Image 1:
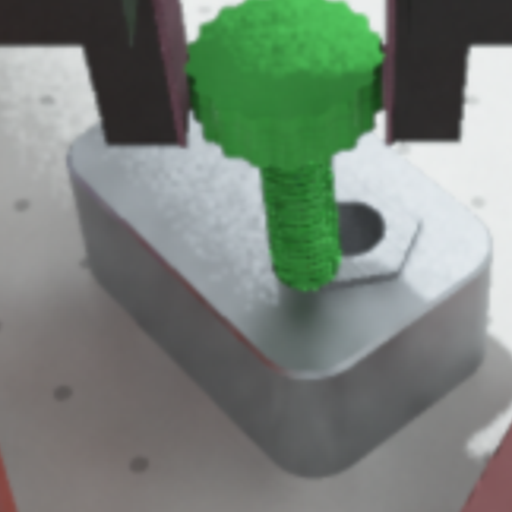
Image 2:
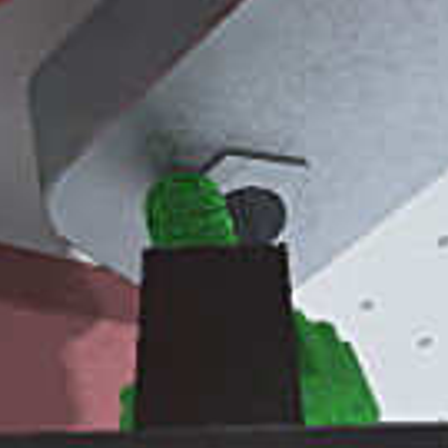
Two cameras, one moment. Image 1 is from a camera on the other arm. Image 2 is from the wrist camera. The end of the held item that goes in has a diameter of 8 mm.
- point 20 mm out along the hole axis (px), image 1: (343, 103)
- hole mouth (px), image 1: (347, 228)
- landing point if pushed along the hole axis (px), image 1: (306, 271)
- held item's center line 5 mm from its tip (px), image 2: (191, 235)
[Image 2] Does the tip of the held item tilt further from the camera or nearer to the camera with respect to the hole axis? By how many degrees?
1 degree further
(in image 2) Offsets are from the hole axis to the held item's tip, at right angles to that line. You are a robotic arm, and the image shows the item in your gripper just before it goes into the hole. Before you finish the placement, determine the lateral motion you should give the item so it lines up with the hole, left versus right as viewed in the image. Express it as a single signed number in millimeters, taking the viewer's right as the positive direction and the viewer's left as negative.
+5 mm
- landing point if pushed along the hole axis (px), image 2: (180, 196)
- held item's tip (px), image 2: (182, 203)
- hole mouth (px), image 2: (244, 222)
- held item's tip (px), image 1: (306, 264)
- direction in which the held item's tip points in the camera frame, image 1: [-0.04, 0.72, 0.70]
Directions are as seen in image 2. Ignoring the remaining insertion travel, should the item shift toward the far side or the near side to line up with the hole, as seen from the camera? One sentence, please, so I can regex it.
It should shift toward the far side.
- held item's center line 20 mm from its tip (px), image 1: (293, 139)
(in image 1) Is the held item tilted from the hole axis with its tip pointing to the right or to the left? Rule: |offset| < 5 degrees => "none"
none
